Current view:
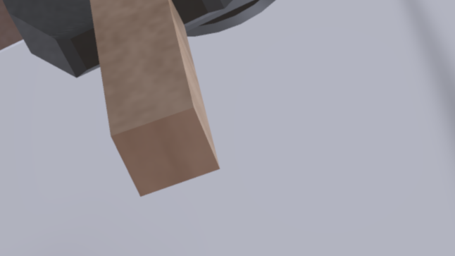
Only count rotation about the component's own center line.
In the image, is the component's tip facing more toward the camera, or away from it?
Toward
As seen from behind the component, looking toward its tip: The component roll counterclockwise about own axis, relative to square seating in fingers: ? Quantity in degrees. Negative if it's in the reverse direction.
7
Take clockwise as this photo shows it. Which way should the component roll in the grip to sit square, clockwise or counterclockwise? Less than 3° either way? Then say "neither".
Counterclockwise
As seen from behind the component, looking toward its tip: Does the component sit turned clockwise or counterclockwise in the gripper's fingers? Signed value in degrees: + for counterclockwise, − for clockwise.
7
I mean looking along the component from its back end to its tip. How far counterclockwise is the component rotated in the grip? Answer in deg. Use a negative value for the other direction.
7
